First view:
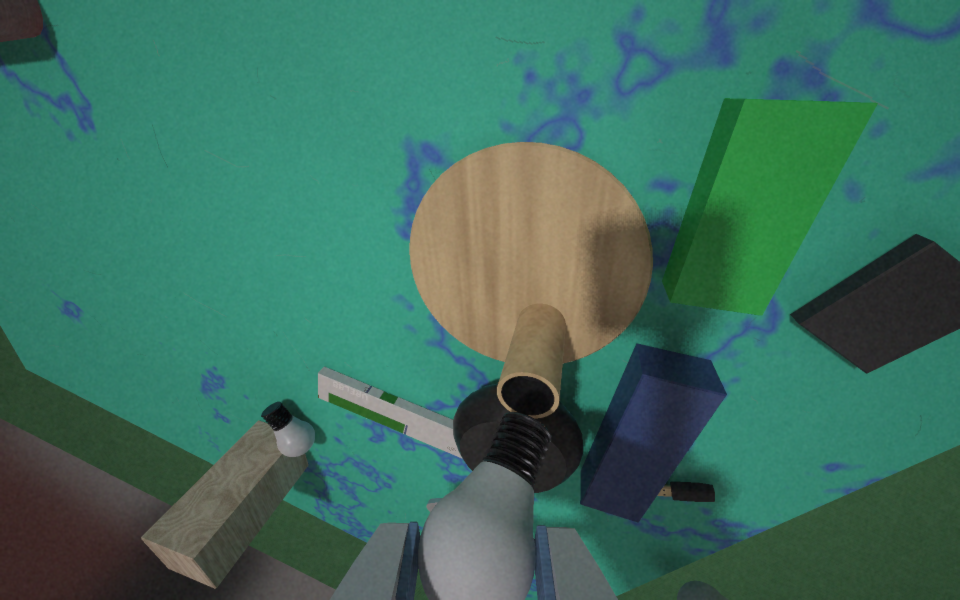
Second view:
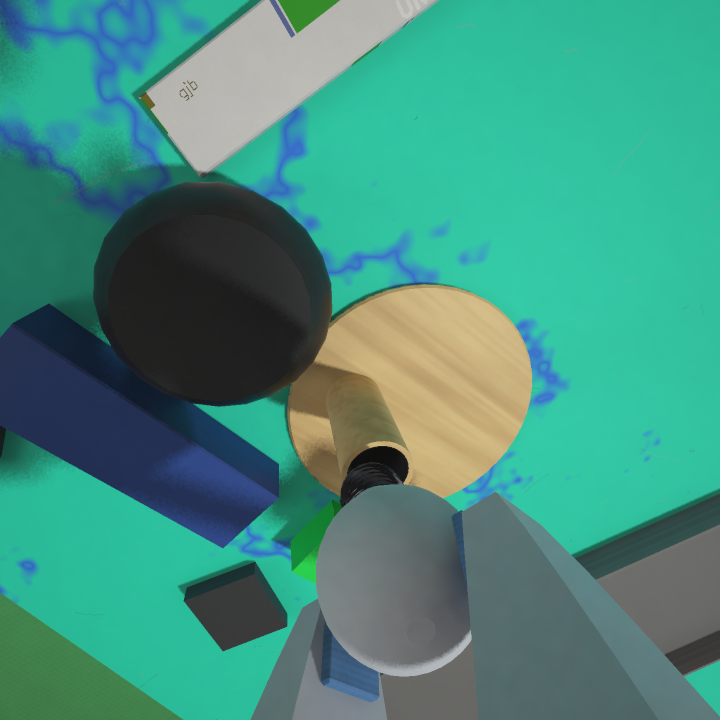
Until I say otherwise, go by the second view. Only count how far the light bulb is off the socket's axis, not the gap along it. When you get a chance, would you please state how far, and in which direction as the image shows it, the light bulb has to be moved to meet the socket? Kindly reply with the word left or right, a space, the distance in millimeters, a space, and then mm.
right 3.4 mm
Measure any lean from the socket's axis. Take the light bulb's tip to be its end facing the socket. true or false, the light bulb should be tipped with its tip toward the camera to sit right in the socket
true
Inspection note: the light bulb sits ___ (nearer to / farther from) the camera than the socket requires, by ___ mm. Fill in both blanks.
Nearer to, 2.2 mm
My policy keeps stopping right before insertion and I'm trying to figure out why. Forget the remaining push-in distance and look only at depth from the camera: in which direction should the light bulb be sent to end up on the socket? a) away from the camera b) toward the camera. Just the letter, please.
a
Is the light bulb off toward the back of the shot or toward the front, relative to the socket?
Toward the front
